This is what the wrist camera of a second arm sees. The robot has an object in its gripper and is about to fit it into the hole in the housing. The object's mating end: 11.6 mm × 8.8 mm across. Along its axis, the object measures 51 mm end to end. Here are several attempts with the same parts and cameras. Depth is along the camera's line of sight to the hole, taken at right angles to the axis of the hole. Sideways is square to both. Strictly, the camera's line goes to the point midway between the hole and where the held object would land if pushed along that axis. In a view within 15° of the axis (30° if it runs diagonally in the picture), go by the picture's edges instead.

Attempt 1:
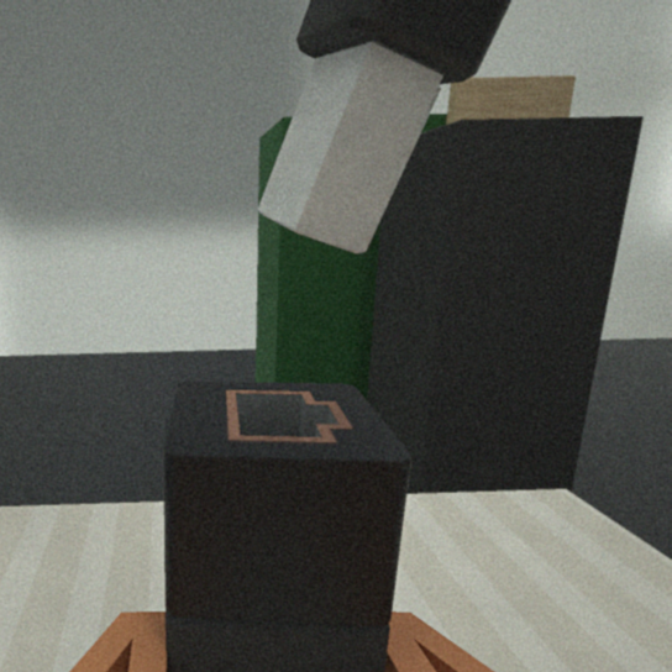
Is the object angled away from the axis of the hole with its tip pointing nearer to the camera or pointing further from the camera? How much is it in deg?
2° further
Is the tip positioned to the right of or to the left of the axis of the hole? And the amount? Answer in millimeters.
2.0 mm right
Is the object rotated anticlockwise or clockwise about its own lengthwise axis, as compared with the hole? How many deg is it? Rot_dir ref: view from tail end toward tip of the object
14° anticlockwise
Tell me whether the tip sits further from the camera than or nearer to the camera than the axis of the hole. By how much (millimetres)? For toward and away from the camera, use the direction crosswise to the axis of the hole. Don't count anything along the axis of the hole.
2.7 mm further

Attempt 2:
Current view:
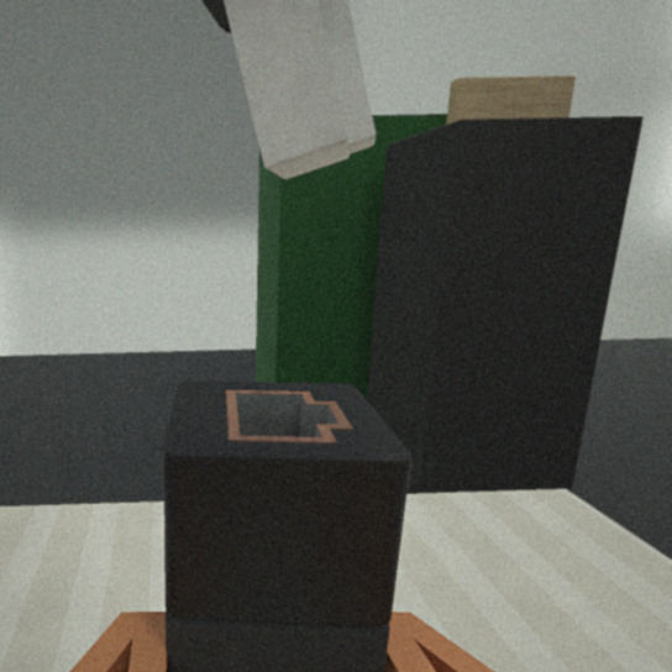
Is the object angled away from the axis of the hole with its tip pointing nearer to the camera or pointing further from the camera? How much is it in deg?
2° nearer
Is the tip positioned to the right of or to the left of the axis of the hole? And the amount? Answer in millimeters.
2.2 mm right
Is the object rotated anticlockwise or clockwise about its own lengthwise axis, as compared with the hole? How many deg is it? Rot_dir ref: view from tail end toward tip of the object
14° clockwise
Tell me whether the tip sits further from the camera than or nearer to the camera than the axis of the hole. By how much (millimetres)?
0.5 mm further

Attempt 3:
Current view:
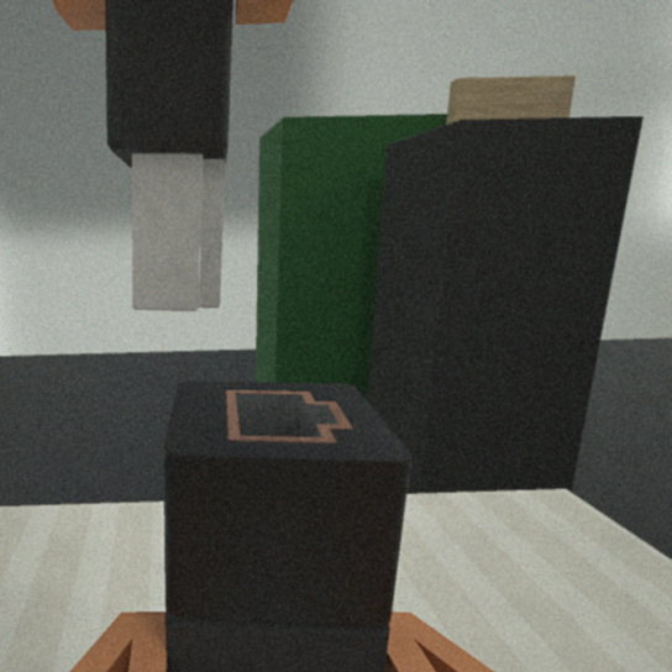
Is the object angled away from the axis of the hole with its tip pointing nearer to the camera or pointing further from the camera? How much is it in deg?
2° nearer
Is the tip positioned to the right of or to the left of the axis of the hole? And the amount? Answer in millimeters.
11.2 mm left
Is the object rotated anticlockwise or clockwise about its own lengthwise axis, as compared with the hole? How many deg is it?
0°
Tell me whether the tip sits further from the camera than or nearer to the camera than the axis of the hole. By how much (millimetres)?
7.2 mm further

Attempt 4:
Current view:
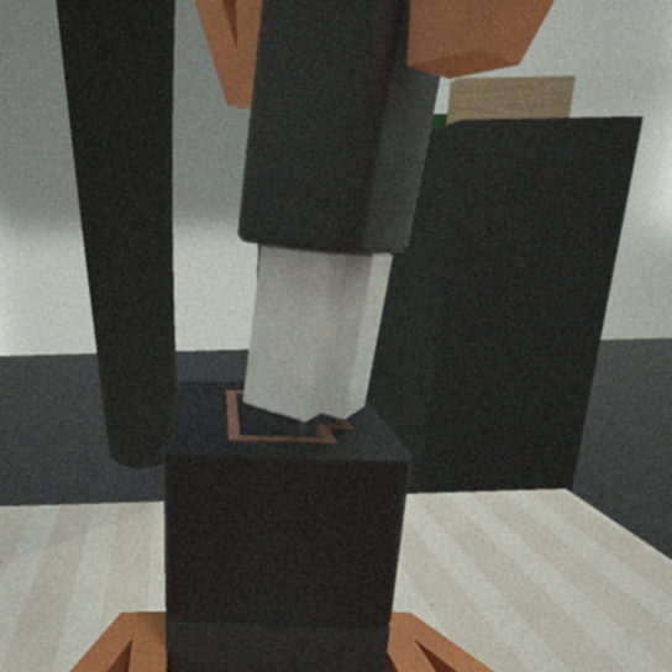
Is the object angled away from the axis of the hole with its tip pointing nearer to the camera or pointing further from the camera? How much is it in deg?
0°
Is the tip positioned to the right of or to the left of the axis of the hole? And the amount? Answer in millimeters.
2.6 mm right
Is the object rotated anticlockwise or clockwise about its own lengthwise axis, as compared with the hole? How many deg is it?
34° clockwise
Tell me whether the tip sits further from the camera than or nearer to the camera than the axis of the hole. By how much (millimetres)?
0.7 mm further

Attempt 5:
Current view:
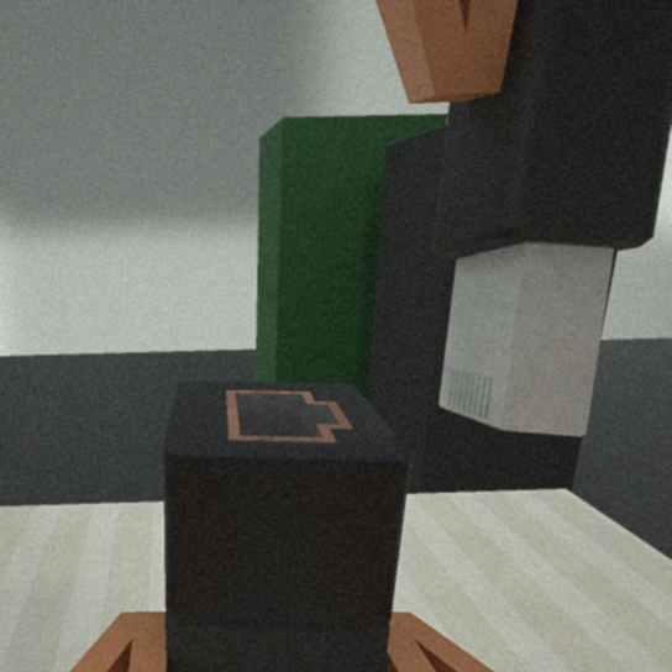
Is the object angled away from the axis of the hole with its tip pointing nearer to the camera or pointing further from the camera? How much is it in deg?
11° nearer
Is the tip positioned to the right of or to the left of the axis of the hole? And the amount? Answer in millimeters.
20.3 mm right
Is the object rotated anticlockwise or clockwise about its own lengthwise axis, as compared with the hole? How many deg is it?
0°

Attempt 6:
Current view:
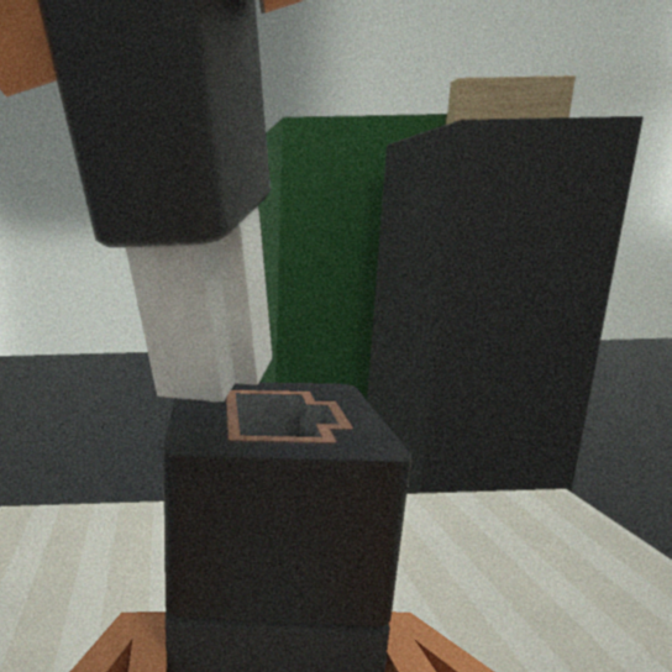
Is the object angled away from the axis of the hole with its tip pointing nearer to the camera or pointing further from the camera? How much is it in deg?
14° further
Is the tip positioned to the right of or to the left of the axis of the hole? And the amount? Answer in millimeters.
6.3 mm left
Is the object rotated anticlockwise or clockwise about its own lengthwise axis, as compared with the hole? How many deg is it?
21° clockwise

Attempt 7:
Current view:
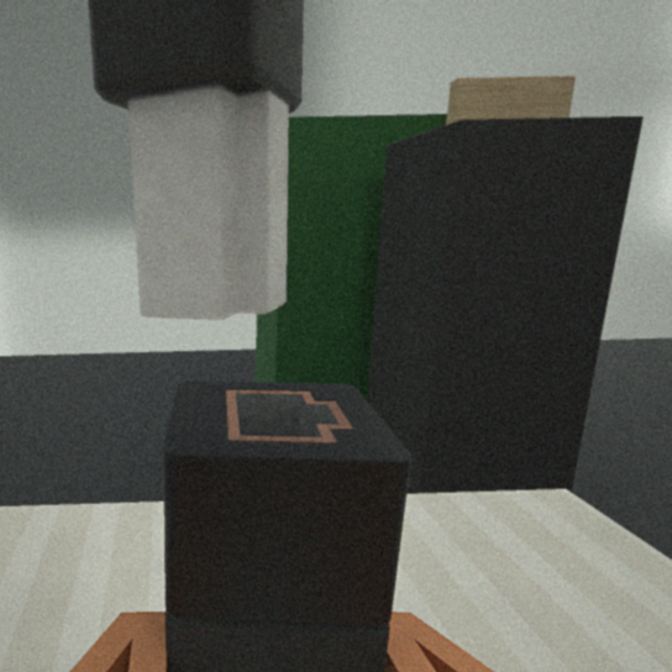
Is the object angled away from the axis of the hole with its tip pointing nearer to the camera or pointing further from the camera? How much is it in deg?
1° nearer
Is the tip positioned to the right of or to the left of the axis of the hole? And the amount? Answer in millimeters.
5.9 mm left
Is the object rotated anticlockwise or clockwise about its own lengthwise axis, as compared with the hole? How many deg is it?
22° clockwise
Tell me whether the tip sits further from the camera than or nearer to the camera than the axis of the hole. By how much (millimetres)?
8.5 mm nearer

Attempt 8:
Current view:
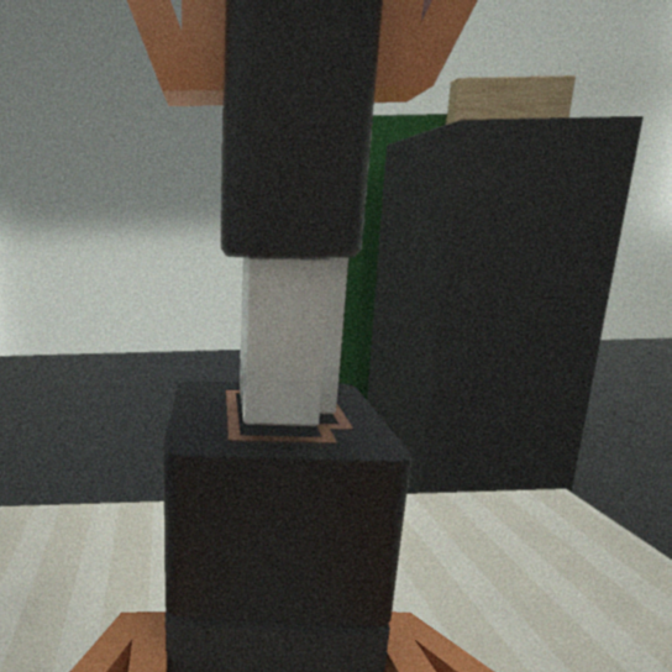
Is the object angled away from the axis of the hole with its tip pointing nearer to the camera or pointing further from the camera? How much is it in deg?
0°
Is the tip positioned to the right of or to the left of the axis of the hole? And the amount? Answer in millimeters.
0.0 mm
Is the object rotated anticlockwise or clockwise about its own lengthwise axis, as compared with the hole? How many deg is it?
0°
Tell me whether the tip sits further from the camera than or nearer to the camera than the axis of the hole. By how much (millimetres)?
0.0 mm
